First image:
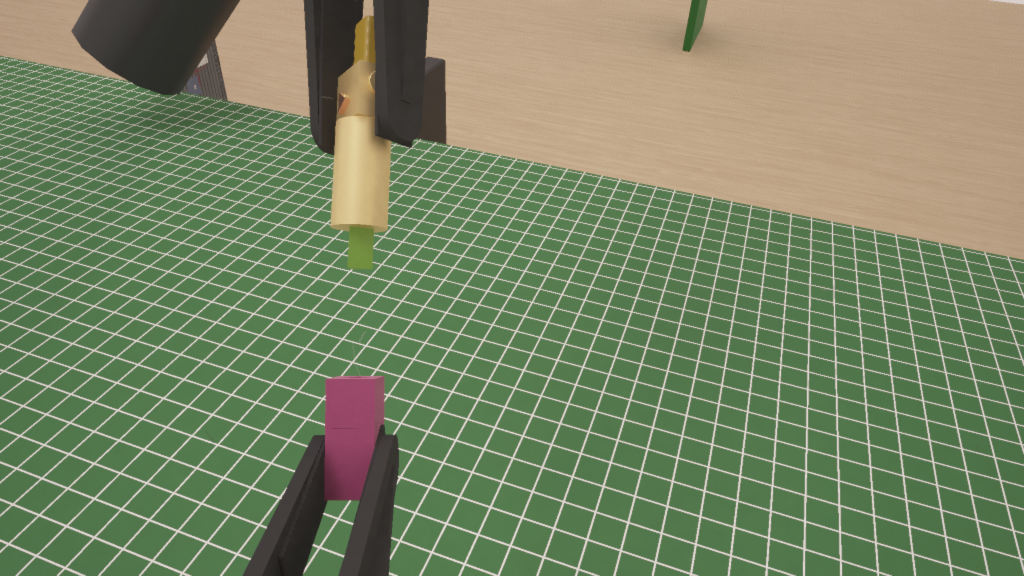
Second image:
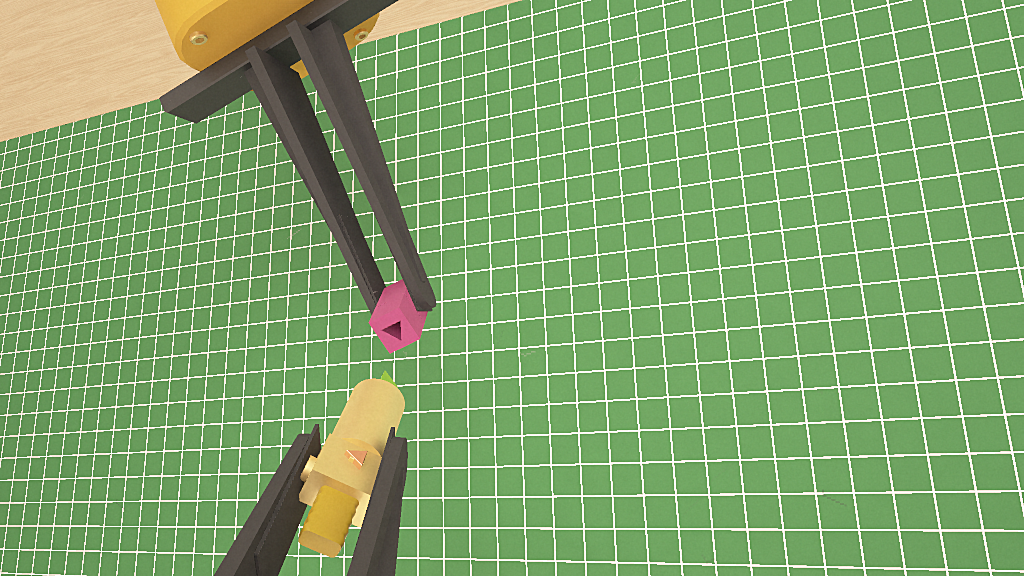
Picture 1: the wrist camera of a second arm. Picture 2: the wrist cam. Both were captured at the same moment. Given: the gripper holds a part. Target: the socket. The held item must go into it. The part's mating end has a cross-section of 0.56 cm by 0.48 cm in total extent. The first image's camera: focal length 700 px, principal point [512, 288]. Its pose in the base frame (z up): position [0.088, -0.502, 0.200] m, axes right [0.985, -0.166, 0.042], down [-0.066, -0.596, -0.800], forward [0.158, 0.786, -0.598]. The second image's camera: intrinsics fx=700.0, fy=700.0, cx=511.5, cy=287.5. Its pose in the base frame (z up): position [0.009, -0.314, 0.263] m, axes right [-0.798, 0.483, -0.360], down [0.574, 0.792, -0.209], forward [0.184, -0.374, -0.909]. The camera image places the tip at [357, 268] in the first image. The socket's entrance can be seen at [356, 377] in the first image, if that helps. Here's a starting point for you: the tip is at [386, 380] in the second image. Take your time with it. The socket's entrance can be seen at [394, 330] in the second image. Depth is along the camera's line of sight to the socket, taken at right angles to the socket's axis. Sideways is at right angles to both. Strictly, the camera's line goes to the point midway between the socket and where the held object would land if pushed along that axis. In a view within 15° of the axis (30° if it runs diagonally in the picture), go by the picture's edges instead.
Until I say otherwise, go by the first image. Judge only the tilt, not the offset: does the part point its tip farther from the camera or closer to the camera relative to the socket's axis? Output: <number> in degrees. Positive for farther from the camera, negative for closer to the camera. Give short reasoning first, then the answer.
If it were straight, the part would be seen about 96° from end-on
It's seen about 95° from end-on
Its tail end leans 96 - 95 = 1° closer to the camera, so its tip points farther from the camera
Final answer: 1

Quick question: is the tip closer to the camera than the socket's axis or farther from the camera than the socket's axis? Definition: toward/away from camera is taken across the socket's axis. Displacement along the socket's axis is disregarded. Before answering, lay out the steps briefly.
The first image: tip at [357, 268], socket at [356, 377]
The second image: tip at [386, 380], socket at [394, 330]
Let g be the gap along the axis, d the offset away from the first image's camera, and s the offset to the right in the first image
s ≈ 0.0 mm
In the first image it looks 23.2 mm out along the axis: 1.0 g + 0.05 d = 23.2
In the second image it looks 2.4 mm across the axis (right is positive): 0.89 d - 0.46 s = 2.4
Solving: g = 23.1 mm, d = 2.7 mm
Final answer: farther

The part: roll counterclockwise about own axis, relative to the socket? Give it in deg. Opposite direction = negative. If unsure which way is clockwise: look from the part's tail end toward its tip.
33

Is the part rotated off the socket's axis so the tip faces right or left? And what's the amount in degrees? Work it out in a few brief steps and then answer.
Tip at [357, 268]
50 mm back along its center line: [368, 42]
If it were straight, that would be at [359, 42]
The difference has a component of 9.1 px right
At about 4.66 px/mm, that's 9.1 / 4.66 = 2.0 mm
Its tail end leans asin(2.0 / 50) = 2° that way, so its tip points left
Final answer: 2 degrees left
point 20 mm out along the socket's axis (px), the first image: [356, 282]
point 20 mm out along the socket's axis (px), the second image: [380, 367]
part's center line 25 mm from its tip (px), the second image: [361, 442]
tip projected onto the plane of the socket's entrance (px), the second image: [401, 337]
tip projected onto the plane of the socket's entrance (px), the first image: [356, 376]

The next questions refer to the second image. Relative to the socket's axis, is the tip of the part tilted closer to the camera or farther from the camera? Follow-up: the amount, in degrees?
2 degrees closer

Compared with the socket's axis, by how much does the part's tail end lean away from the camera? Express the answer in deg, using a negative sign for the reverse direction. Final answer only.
2
